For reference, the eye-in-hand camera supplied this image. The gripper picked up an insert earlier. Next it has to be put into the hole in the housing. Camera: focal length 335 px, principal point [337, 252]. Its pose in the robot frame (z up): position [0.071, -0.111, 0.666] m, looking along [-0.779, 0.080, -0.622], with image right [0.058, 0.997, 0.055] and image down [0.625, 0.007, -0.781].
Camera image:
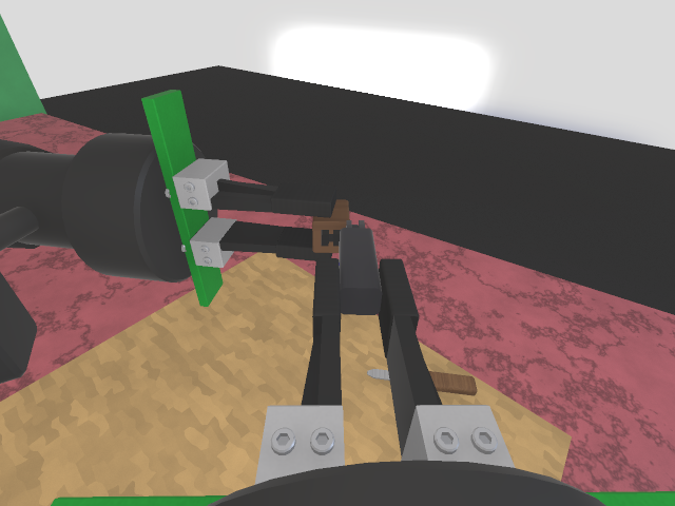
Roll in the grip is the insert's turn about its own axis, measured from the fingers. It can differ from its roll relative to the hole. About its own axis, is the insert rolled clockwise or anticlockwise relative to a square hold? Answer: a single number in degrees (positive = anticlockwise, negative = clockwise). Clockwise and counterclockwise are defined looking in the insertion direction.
0.0
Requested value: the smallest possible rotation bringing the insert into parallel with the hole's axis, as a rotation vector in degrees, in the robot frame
[0, 0, 1]
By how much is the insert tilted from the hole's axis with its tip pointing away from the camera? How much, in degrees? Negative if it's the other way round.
0.2
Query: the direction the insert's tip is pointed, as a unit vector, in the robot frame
[-1.00, 0.07, -0.07]
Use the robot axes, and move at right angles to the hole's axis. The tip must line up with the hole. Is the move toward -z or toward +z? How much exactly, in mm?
-z, 7.0 mm
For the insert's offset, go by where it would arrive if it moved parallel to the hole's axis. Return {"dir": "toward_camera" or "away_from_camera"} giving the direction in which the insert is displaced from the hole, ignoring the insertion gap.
{"dir": "toward_camera"}
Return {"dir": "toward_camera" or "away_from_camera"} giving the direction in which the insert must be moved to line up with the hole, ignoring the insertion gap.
{"dir": "away_from_camera"}
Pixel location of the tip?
[354, 227]
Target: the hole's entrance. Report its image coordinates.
[331, 238]
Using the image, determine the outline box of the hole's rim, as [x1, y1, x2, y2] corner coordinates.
[321, 229, 341, 246]
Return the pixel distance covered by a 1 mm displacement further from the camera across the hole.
1.7
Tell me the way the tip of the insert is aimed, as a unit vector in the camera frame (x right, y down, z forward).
[0.01, -0.57, 0.82]
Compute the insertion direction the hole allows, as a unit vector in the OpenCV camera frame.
[-0.01, -0.57, 0.82]
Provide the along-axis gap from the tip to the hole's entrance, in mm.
0.5 mm
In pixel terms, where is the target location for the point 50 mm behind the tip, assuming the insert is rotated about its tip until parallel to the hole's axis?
[361, 294]
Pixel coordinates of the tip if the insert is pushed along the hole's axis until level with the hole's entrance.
[354, 227]
